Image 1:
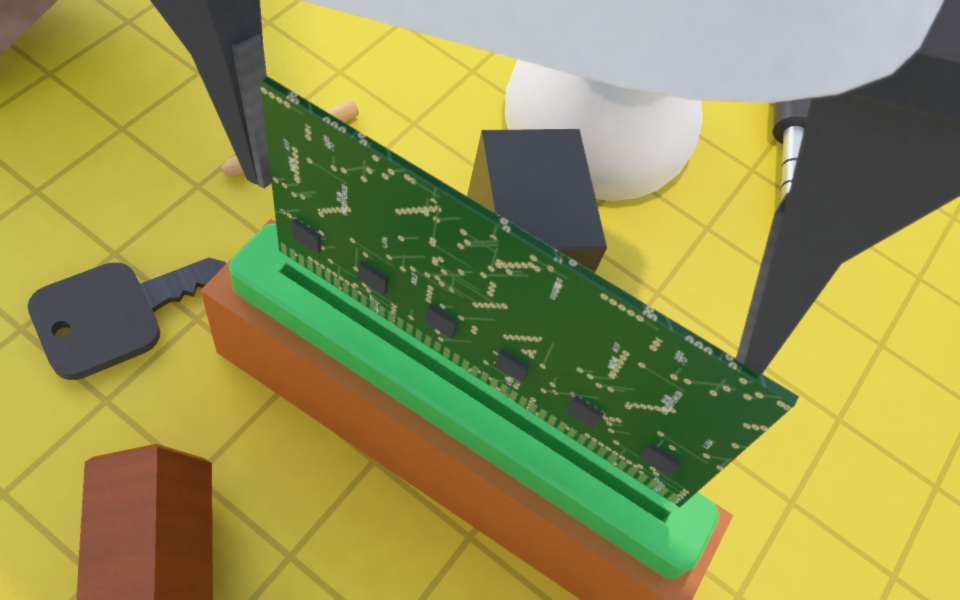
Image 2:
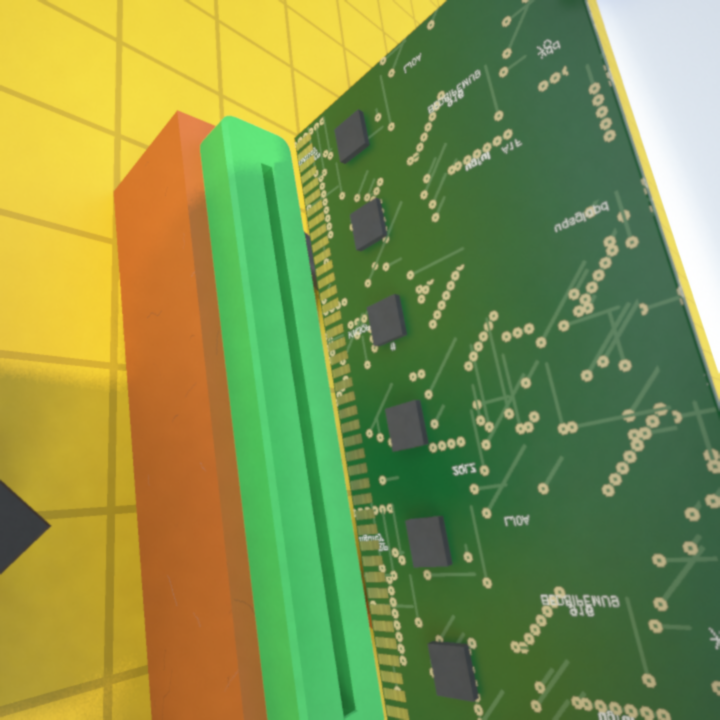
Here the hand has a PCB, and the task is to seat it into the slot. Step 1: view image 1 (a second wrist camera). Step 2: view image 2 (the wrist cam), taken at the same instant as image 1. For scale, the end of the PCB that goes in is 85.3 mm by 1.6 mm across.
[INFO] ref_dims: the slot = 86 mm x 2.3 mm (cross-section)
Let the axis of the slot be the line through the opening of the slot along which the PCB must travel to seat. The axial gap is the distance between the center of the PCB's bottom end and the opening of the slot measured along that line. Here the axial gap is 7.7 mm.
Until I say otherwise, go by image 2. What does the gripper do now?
It's lined up and straight, so guide it straight in.
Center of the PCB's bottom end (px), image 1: (472,370)
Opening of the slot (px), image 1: (467,387)
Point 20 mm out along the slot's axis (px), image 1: (483,339)
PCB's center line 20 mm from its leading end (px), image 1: (488,318)
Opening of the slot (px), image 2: (303,405)
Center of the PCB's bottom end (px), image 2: (337,392)
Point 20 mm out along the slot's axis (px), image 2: (399,369)
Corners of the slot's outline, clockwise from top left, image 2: (262,169), (273,173), (355,699), (342,706)
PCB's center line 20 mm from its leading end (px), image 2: (448,353)
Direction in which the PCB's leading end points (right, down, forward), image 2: [-0.70, 0.28, 0.66]
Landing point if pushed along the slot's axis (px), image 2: (304,405)
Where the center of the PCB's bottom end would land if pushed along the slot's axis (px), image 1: (467,388)
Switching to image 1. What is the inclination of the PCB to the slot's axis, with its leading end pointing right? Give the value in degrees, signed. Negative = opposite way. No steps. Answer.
1
